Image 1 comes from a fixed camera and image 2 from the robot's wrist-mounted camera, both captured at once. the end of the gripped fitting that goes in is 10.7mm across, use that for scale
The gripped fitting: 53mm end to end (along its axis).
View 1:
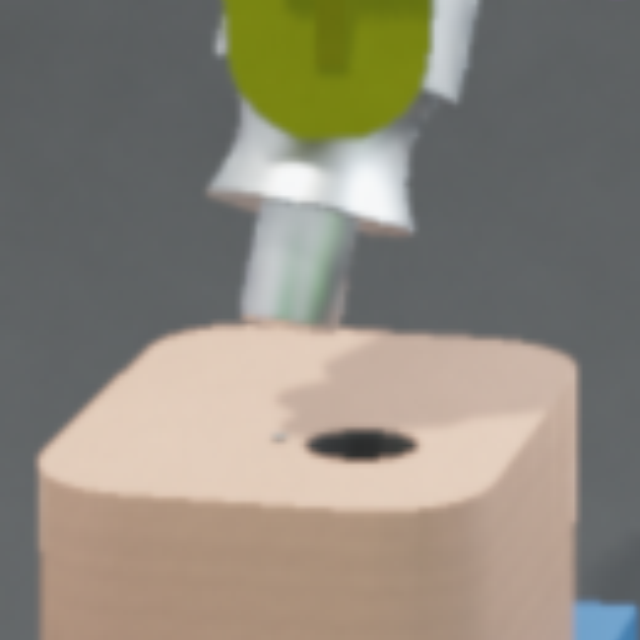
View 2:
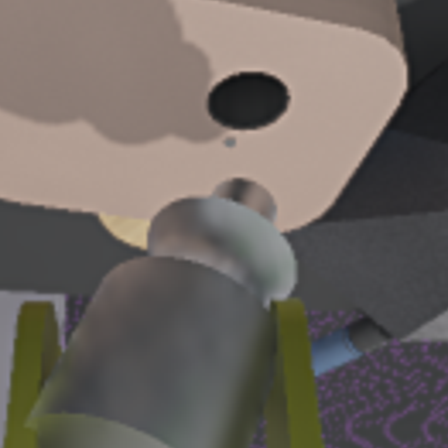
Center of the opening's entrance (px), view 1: [361, 445]
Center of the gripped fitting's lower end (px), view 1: [287, 325]
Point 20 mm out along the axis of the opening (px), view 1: [360, 266]
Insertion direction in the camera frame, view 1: [0.00, 0.95, 0.31]
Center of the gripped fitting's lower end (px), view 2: [244, 205]
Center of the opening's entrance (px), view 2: [248, 102]
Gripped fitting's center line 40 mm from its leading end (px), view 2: [154, 403]
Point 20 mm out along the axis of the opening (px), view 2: [255, 210]
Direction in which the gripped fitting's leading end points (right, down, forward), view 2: [0.34, -0.75, 0.57]
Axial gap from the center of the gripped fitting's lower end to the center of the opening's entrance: 13.3 mm
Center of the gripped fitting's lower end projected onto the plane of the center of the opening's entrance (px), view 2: [240, 137]
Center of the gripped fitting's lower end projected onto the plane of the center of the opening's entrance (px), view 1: [289, 443]
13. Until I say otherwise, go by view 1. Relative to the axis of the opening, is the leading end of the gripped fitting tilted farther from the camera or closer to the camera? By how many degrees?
Closer, 21°
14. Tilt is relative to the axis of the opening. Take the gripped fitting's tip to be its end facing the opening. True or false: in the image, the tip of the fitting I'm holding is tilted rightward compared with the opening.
False
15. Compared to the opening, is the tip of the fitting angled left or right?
Left.
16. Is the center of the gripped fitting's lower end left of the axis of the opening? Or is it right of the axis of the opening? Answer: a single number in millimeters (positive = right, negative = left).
-7.8
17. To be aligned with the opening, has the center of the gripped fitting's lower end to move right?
Yes
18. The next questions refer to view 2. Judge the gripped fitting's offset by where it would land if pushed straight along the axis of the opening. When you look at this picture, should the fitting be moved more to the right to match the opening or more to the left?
right
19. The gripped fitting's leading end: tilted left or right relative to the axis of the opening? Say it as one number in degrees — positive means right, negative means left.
+19
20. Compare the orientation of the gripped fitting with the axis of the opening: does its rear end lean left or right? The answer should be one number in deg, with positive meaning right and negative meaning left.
-19
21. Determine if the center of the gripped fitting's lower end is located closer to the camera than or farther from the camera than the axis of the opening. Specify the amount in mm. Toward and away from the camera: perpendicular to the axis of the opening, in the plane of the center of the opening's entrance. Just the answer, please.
Farther, 7.7 mm
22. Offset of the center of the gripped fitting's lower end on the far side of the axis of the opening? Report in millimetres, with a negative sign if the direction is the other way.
+7.7
